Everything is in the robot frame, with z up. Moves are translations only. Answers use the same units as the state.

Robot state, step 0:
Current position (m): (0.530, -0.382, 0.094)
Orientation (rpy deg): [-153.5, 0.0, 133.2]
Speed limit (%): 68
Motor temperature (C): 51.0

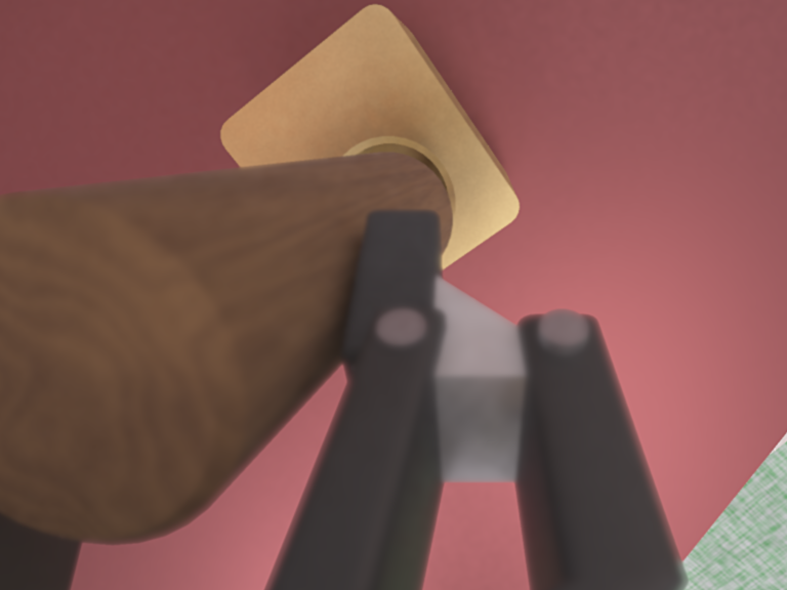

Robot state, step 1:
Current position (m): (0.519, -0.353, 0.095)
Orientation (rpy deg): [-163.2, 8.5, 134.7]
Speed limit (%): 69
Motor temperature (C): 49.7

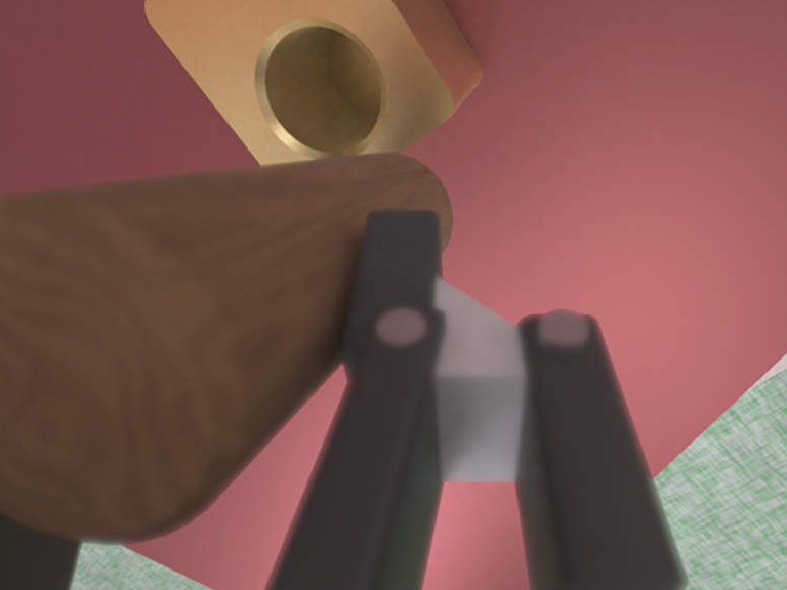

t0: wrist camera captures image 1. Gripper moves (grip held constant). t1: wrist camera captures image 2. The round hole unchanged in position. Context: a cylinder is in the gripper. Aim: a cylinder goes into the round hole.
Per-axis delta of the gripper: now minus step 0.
(-0.011, 0.029, 0.001)

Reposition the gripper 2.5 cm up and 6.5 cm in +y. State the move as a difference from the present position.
(0.000, 0.065, 0.025)
